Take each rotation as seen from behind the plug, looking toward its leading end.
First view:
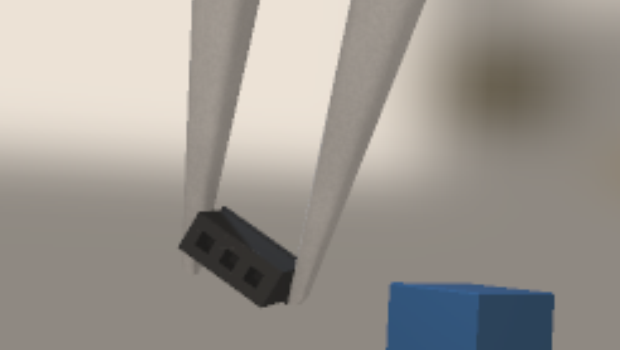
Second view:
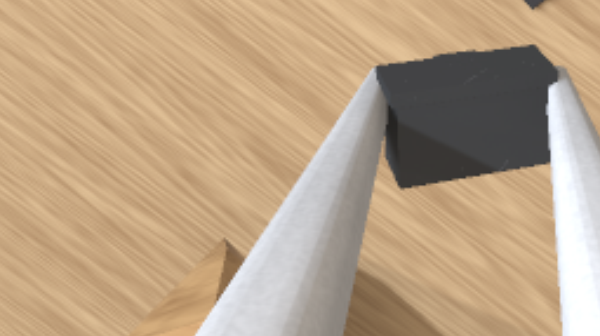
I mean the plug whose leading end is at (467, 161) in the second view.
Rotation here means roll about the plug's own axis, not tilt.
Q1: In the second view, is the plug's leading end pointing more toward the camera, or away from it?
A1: away

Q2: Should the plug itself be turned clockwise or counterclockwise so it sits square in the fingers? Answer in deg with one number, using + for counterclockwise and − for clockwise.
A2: -19
